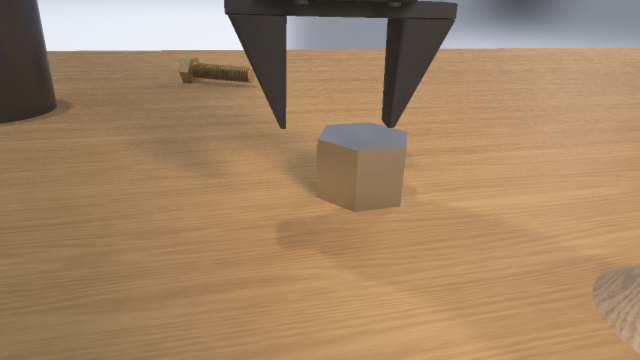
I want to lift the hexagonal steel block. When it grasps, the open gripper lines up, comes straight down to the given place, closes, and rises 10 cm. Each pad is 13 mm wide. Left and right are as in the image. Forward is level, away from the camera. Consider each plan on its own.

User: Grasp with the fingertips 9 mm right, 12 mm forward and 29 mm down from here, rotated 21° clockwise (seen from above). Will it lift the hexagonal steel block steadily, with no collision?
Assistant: No.

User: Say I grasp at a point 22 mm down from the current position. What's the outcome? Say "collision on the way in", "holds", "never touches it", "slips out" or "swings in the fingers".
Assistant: never touches it
